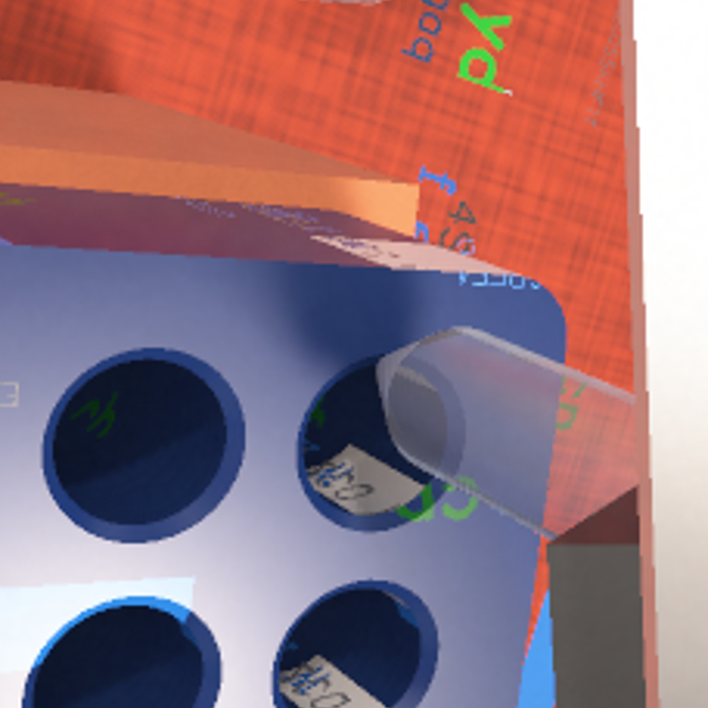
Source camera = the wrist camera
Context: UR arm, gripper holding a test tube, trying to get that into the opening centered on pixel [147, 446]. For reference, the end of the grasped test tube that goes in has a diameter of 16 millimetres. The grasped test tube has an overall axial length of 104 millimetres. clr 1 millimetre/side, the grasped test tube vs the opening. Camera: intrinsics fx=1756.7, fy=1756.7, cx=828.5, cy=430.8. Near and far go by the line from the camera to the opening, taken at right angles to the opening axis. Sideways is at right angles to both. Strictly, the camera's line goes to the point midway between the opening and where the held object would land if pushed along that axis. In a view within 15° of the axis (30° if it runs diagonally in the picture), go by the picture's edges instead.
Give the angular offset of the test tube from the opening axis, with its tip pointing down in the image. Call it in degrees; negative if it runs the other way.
-0.2
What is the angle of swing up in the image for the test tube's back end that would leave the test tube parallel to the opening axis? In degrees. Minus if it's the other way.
0.2
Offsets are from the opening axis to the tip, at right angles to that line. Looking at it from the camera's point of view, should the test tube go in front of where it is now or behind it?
front
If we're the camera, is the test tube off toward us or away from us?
away from us
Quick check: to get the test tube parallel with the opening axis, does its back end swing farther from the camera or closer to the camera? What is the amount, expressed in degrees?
0.2° farther
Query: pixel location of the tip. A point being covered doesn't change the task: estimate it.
(392, 370)
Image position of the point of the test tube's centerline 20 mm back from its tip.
(481, 413)
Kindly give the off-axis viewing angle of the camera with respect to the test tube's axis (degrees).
30.1
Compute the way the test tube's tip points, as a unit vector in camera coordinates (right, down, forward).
[-0.64, -0.25, 0.72]
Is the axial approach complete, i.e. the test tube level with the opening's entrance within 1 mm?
yes
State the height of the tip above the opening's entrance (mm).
0.2
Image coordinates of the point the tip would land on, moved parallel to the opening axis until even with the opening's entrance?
(391, 370)
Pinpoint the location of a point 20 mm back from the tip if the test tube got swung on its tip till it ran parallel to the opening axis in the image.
(482, 413)
